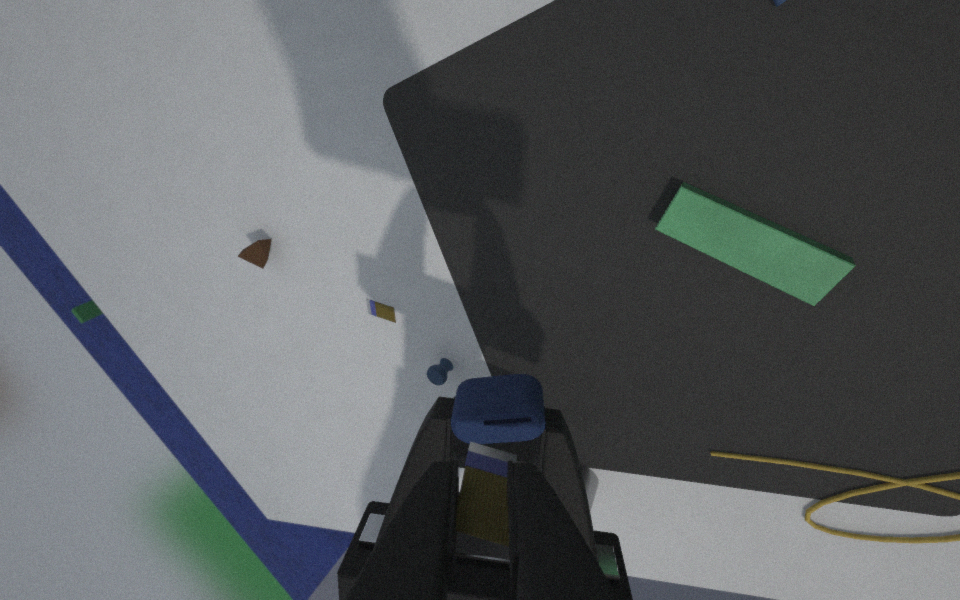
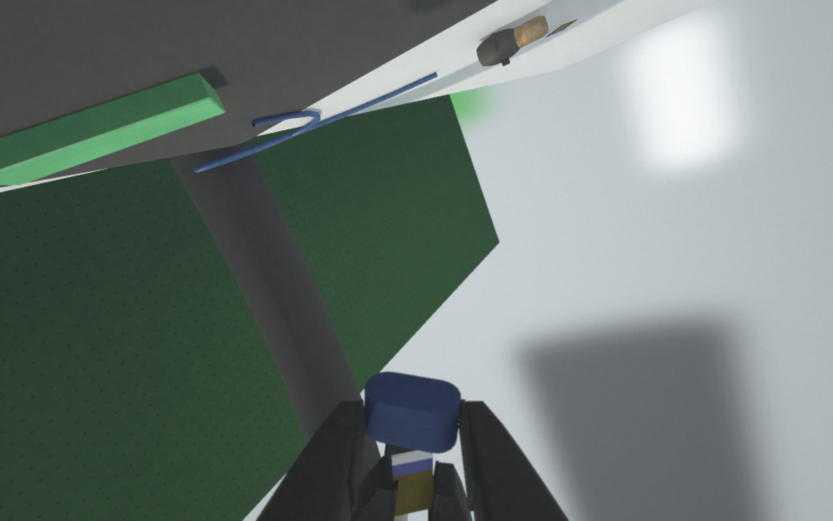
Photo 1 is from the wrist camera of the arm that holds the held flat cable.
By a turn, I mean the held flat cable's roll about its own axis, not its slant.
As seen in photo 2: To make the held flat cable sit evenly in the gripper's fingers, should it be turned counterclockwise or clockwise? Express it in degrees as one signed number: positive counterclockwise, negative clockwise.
-14

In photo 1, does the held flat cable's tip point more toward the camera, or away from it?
away
